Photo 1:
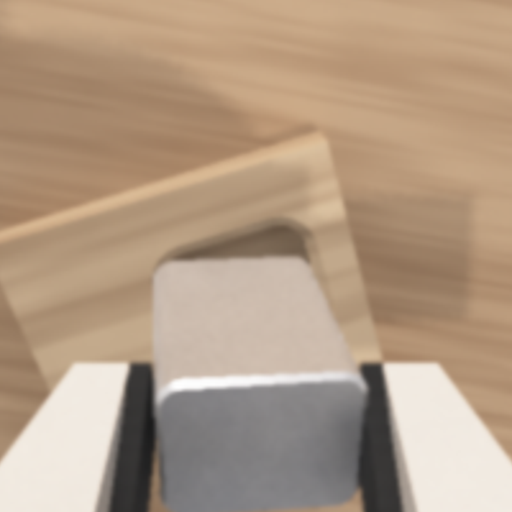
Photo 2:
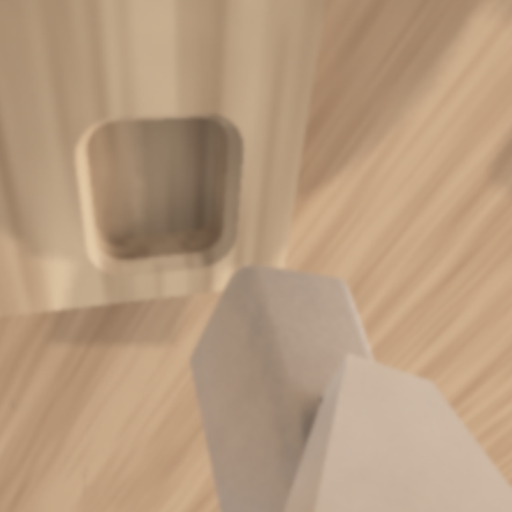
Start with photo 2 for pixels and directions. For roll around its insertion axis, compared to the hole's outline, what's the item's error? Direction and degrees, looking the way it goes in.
Clockwise 17°

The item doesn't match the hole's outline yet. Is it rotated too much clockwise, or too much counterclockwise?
It's rotated too much clockwise.

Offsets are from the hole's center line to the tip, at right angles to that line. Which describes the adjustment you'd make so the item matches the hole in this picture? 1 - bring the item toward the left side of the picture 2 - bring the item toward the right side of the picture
1

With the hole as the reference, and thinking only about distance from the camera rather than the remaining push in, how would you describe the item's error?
Further from the camera than the target

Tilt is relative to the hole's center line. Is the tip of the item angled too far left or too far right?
Too far right

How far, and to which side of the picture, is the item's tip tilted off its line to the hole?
4° to the right
